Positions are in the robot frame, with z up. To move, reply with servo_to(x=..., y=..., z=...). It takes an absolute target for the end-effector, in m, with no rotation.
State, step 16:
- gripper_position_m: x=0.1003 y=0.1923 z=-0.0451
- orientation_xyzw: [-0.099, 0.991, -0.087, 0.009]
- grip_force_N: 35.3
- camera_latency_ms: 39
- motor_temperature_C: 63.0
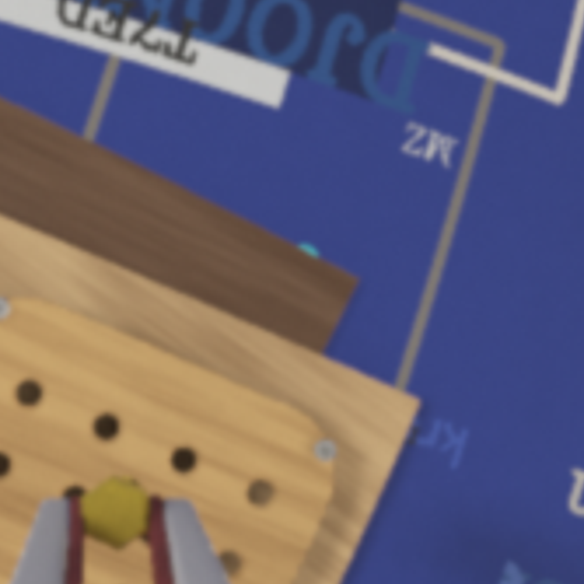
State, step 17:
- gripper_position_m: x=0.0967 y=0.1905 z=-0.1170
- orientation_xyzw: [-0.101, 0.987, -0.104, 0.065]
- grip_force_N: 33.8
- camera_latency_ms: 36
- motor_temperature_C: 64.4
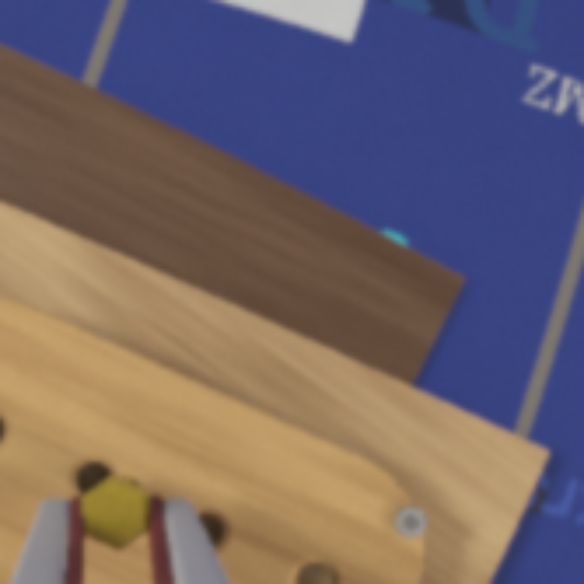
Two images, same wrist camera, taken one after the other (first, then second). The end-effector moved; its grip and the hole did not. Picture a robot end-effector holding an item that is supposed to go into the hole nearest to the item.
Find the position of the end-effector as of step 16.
x=0.1003 y=0.1923 z=-0.0451
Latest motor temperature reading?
64.4 C
